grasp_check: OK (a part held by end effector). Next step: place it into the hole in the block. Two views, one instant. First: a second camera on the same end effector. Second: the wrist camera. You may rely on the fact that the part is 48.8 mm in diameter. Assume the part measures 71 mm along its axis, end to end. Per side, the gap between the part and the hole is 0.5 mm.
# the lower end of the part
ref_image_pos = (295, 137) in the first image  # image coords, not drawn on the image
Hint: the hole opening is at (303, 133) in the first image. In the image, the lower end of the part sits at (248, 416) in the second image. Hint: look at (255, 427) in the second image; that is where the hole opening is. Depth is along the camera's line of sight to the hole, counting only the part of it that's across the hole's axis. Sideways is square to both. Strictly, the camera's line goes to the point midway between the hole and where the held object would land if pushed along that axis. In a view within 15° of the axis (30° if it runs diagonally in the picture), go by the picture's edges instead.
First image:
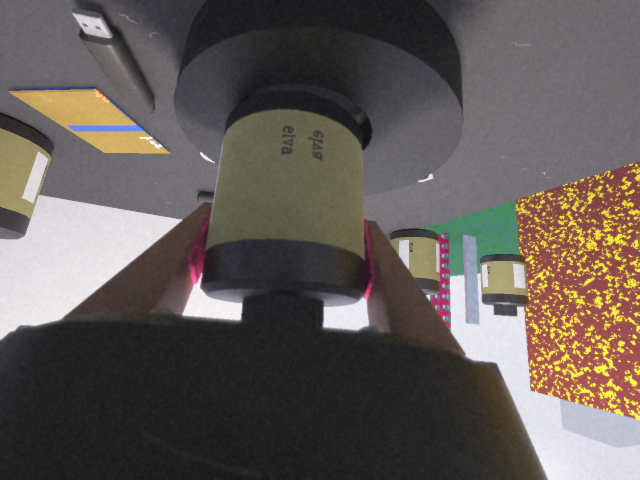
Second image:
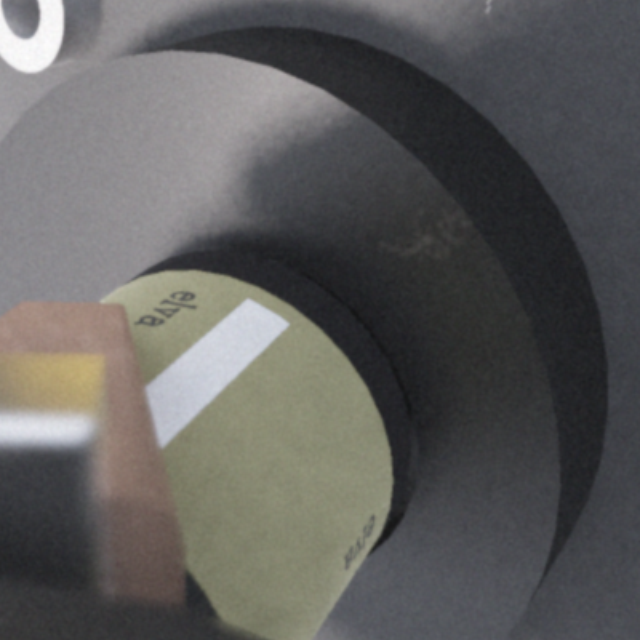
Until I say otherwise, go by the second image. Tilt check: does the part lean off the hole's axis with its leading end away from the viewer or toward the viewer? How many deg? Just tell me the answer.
Away, 1°

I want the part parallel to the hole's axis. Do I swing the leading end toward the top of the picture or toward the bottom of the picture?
Down

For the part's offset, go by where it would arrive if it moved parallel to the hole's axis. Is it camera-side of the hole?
Yes.

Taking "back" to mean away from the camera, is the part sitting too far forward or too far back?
too far forward

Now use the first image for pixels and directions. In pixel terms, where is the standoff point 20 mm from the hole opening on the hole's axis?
(298, 183)

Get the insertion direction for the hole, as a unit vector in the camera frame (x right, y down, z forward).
[0.08, -0.97, 0.25]

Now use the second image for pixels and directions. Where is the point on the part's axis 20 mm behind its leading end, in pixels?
(175, 492)

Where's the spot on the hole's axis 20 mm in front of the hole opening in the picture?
(175, 493)

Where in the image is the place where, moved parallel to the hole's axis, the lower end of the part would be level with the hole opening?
(256, 409)

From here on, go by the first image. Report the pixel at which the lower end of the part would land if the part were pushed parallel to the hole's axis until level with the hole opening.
(295, 132)
